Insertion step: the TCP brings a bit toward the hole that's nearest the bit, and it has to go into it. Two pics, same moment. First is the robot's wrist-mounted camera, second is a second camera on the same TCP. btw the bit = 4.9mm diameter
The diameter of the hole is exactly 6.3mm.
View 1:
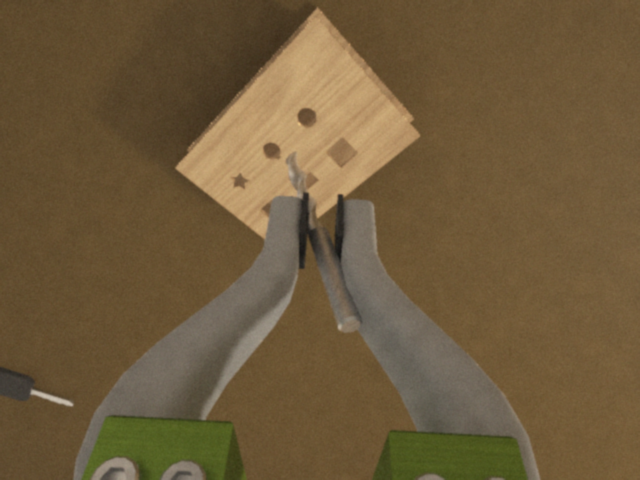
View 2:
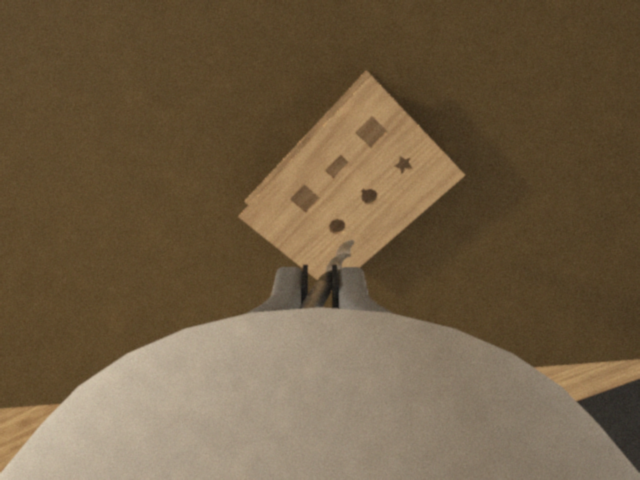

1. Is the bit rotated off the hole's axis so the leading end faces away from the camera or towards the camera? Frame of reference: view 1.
towards

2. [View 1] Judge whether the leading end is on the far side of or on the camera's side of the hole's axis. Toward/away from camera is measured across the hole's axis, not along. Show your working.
View 1: leading end at [291, 157], hole at [306, 117]
View 2: leading end at [349, 244], hole at [337, 227]
Let g be the gap along the axis, d the offset away from view 1's camera, and s the offset to the right in view 1
s ≈ -2.4 mm
In view 1 it looks 11.8 mm out along the axis: 0.35 g + 0.94 d + 0.02 s = 11.8
In view 2 it looks 6.3 mm out along the axis: 0.43 g - 0.87 d - 0.22 s = 6.3
Solving: g = 22.2 mm, d = 4.3 mm
So: far side

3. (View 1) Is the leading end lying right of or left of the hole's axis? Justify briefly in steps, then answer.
Leading end at [291, 157], hole at [306, 117]
Gap along the axis ≈ 22.0 mm
Pushed straight in, it lands at [297, 128]
Its miss has a component of 7.5 px left
Scale that way ≈ 3.06 px/mm
Offset = 7.5 / 3.06 = 2.5 mm
So: left

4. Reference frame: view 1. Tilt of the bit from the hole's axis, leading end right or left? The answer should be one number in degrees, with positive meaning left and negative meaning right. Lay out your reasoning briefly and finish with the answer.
Leading end at [291, 157]
50 mm back along its center line: [336, 284]
If it were straight, that would be at [269, 267]
The difference has a component of 69.5 px right
At about 4.9 px/mm, that's 69.5 / 4.9 = 14.2 mm
Its back end leans asin(14.2 / 50) = 16° that way, so its leading end points left
So: 16
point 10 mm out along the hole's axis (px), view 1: [304, 129]
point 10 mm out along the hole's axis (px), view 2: [338, 238]
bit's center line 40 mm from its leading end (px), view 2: [316, 299]
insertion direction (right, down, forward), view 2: [0.00, -0.46, 0.89]
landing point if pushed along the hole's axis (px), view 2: [345, 217]
